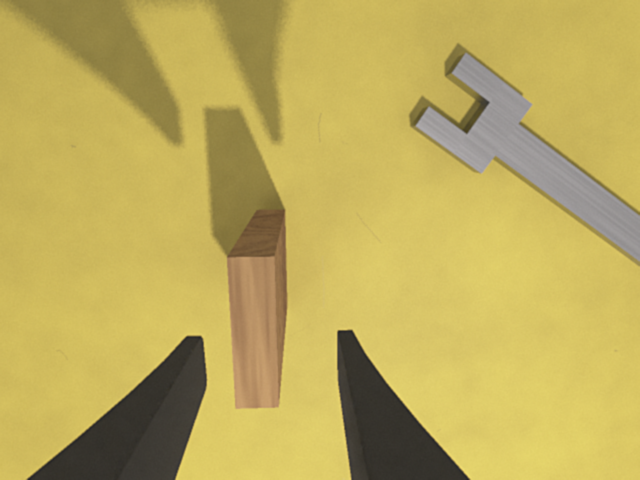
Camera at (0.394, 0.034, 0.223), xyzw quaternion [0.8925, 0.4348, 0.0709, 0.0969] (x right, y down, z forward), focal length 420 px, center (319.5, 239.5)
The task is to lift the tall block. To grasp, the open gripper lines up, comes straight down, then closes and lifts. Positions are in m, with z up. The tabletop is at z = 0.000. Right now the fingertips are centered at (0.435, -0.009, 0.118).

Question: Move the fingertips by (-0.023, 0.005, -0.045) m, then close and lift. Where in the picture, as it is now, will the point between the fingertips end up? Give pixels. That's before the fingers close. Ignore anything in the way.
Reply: (252, 243)

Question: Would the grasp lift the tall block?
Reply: Yes
